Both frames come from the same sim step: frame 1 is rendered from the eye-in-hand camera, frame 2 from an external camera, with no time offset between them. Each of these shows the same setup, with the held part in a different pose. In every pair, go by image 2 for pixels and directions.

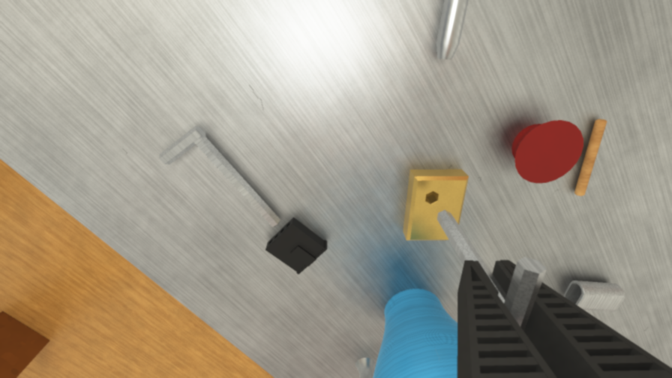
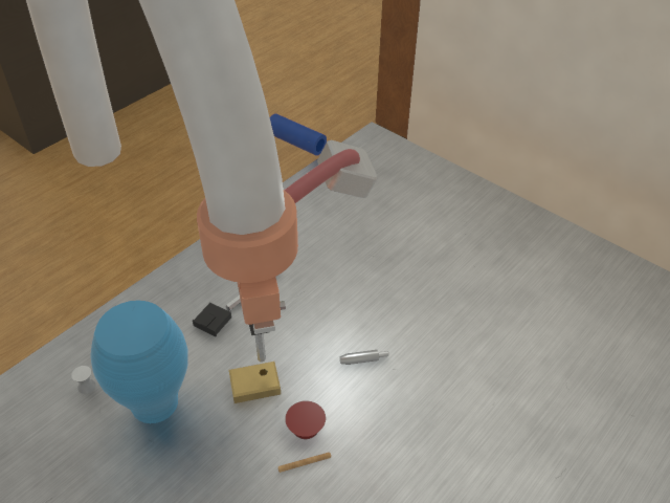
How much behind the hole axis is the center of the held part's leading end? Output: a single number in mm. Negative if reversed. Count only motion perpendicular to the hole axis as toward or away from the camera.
0.0
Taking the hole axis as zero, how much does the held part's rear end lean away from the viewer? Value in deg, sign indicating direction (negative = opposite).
0
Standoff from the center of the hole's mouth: 20.6 mm

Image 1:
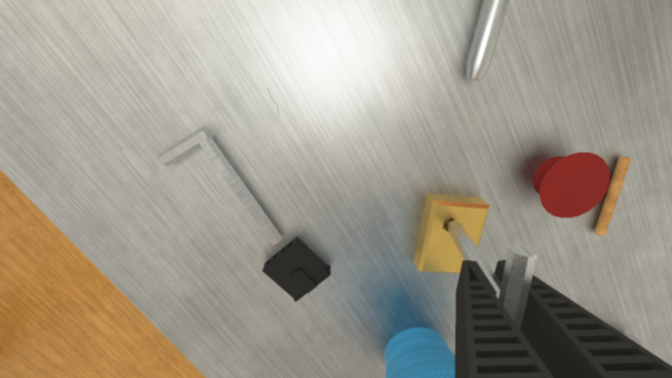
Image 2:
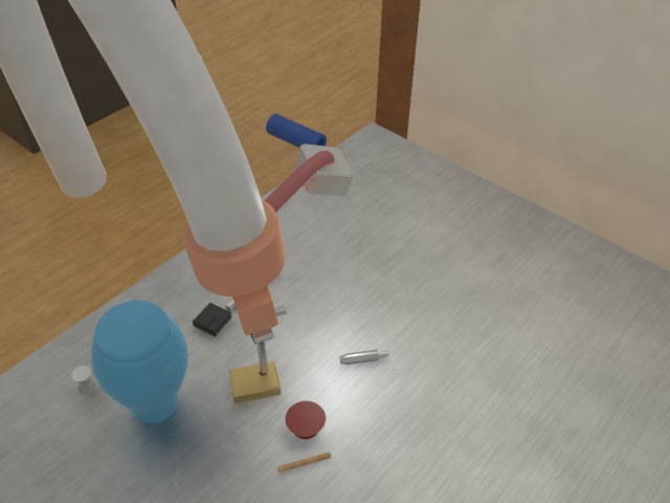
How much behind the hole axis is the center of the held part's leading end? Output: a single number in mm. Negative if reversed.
-0.9
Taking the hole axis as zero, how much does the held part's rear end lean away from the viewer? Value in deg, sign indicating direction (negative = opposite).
7
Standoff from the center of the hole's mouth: 2.9 mm

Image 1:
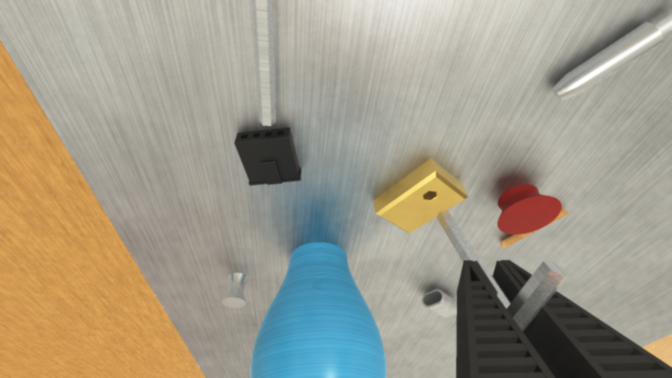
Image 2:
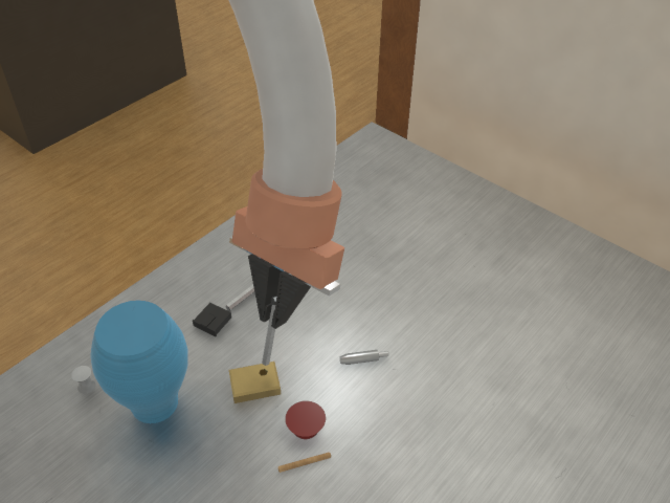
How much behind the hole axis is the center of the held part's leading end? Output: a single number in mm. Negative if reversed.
-1.5
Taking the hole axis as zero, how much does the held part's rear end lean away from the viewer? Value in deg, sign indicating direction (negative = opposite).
15
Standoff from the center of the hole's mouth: 15.5 mm
